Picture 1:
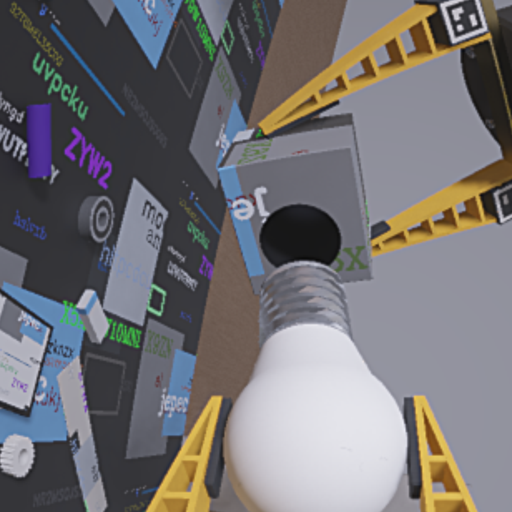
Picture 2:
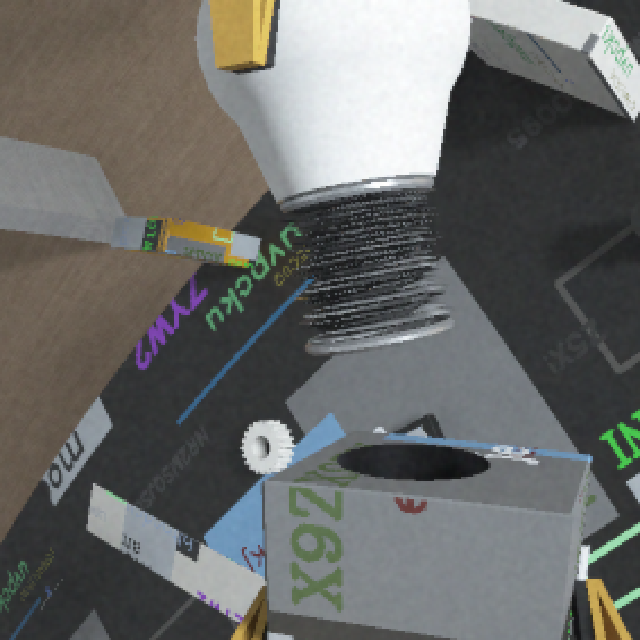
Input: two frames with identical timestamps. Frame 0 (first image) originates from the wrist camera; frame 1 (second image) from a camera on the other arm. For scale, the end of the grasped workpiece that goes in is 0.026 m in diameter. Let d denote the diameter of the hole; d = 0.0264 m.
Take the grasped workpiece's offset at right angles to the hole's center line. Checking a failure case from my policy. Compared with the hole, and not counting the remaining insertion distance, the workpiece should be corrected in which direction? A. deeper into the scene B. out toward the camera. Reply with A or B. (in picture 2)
B
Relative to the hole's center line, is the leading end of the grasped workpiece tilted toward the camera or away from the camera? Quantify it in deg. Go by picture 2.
away, 2.0 degrees
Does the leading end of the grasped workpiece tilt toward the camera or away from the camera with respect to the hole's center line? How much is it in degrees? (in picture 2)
away, 2.0 degrees
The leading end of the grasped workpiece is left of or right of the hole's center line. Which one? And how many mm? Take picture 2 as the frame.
left, 6 mm
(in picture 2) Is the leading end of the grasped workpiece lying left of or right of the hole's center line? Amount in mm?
left, 6 mm
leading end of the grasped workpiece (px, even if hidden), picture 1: [301, 291]
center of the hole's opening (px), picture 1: [300, 240]
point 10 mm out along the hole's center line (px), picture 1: [297, 256]
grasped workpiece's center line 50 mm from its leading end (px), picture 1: [314, 433]
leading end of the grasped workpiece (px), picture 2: [380, 340]
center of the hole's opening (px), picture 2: [413, 460]
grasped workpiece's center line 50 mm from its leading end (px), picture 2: [336, 51]
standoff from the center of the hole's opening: 20 mm
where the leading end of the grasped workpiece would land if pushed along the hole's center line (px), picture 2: [376, 457]
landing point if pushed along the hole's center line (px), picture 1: [306, 257]
